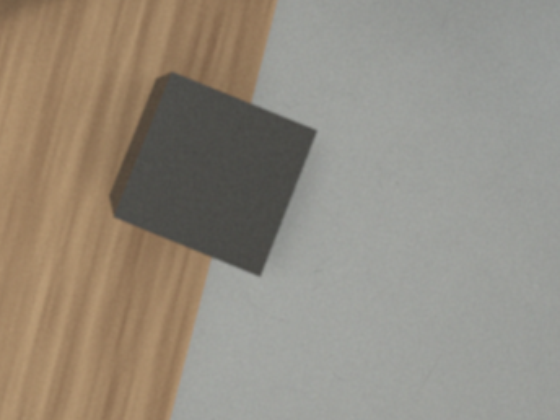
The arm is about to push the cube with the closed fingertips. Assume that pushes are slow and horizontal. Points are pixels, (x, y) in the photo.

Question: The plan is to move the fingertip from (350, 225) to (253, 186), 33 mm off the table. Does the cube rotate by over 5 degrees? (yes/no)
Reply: no
